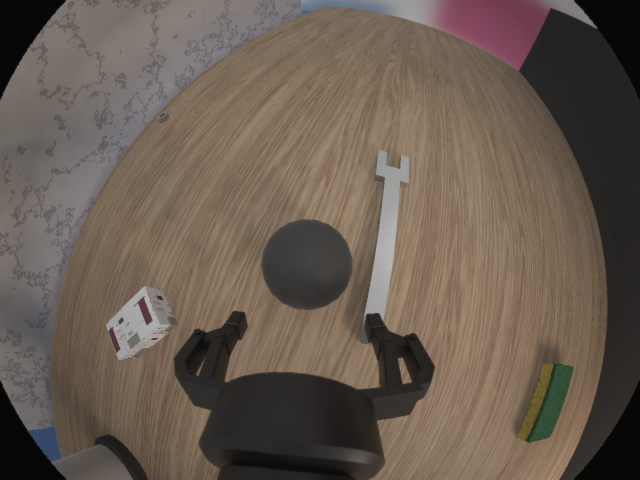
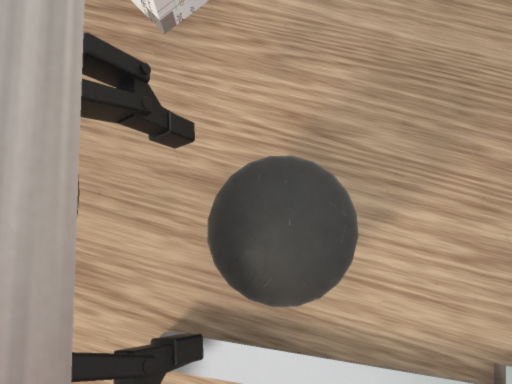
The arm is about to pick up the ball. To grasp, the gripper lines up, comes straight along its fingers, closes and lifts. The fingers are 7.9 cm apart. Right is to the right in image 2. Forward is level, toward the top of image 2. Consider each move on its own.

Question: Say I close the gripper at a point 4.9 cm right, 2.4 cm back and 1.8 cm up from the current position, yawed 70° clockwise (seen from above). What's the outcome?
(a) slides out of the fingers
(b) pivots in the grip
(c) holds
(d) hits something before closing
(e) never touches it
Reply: a

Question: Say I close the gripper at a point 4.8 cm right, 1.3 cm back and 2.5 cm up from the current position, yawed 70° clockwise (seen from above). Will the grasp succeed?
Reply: No

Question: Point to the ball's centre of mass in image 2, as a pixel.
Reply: (281, 230)
